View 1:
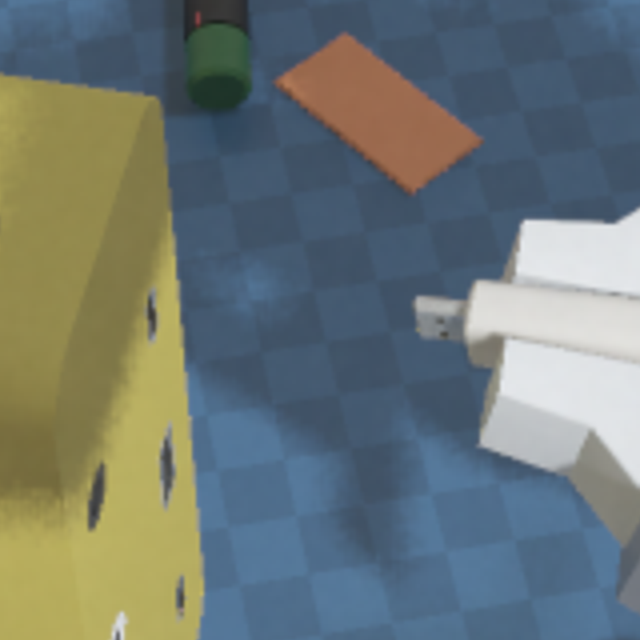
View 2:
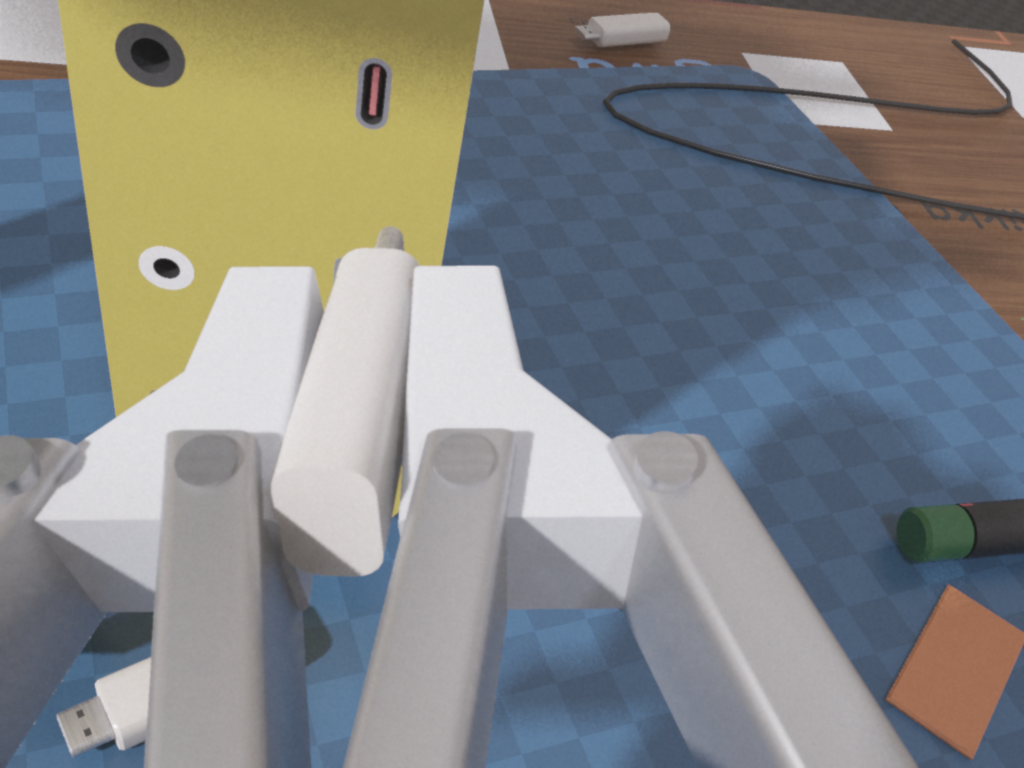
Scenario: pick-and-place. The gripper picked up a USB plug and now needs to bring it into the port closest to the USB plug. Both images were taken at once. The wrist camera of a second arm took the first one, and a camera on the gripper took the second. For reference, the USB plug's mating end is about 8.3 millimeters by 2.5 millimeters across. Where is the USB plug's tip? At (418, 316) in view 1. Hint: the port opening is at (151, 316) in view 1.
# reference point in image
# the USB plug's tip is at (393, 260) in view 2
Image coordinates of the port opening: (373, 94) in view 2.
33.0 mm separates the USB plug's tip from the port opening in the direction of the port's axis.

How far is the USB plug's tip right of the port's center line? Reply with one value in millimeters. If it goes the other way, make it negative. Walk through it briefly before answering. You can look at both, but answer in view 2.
Tip at (393, 260), port at (373, 94)
Gap along the axis ≈ 33.0 mm
Pushed straight in, it lands at (422, 99)
Its miss has a component of 48.3 px right
Scale that way ≈ 8.05 px/mm
Offset = 48.3 / 8.05 = 6.0 mm
Answer: 6.0
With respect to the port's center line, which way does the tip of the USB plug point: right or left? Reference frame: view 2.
Right
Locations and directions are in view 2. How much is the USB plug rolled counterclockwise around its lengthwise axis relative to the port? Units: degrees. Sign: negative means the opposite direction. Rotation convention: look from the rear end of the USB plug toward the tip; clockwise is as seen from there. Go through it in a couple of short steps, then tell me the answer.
Across its tip, its midline runs from (381, 260) to (405, 260)
Matched to the port, that would run from (381, 258) to (405, 262)
So it's rolled about 10° counterclockwise
Answer: 10
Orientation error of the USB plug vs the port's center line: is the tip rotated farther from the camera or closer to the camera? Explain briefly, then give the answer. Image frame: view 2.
Tip at (393, 260)
30 mm back along its center line: (344, 459)
If it were straight, that would be at (353, 484)
The difference has a component of 22.2 px closer to the camera
At about 7.86 px/mm, that's 22.2 / 7.86 = 2.8 mm
Its rear end leans asin(2.8 / 30) = 5° that way, so its tip points farther from the camera
Answer: Farther
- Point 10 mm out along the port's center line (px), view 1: (229, 328)
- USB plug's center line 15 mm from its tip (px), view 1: (536, 330)
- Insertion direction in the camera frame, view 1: [-0.98, -0.14, 0.15]
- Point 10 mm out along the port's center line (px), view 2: (363, 136)
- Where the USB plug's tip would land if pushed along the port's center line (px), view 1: (163, 276)
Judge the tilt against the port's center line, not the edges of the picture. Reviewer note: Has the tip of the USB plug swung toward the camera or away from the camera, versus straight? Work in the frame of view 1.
The tip has swung 6° away from the camera.
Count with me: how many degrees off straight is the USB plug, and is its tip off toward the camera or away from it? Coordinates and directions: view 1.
6 degrees, away from the camera.
